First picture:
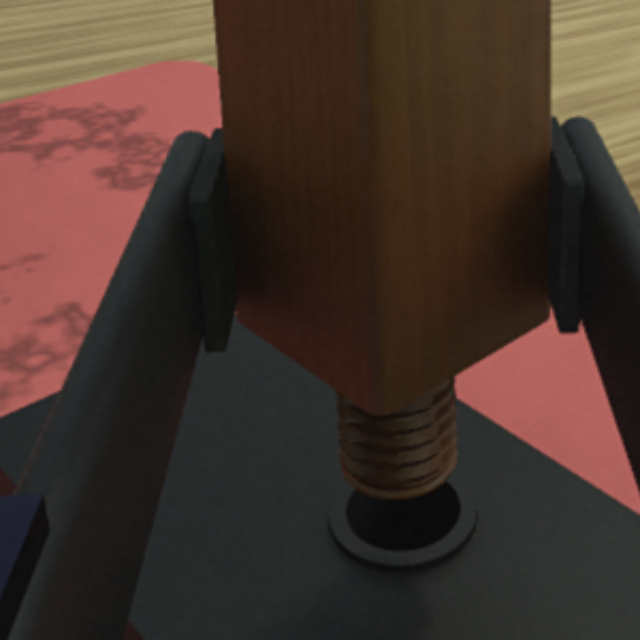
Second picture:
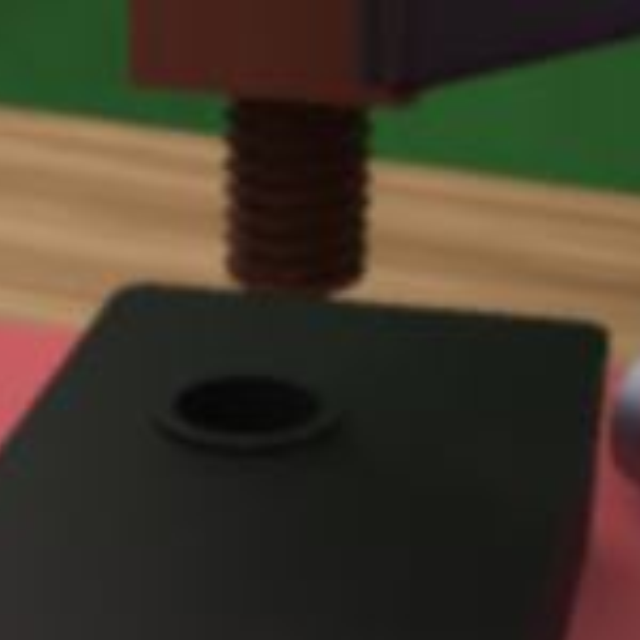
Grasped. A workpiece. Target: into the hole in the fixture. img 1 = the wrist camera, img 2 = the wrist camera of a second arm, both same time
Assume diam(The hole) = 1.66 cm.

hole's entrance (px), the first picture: [403, 507]
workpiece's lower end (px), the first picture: [398, 461]
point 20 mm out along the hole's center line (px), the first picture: [400, 392]
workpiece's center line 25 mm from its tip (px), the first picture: [392, 299]
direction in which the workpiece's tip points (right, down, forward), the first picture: [0.00, 0.94, 0.35]
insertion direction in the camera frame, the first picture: [0.00, 0.93, 0.36]
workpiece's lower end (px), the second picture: [295, 273]
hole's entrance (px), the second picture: [247, 404]
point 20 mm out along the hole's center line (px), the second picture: [247, 223]
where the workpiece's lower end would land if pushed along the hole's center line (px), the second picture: [294, 392]
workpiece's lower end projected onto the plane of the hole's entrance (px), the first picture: [400, 540]
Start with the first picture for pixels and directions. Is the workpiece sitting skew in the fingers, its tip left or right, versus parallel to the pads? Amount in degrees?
0.0°
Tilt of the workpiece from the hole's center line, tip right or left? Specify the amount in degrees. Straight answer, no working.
right, 0.5°
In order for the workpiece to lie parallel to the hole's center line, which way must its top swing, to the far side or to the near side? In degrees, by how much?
near side, 0.2°
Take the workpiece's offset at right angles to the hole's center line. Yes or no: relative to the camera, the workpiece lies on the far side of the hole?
No
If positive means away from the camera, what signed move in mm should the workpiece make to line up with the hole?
+6 mm
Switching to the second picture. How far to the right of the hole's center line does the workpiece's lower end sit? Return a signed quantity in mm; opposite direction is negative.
+5
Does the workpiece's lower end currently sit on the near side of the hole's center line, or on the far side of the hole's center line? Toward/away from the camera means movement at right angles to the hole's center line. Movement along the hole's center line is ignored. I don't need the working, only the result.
far side
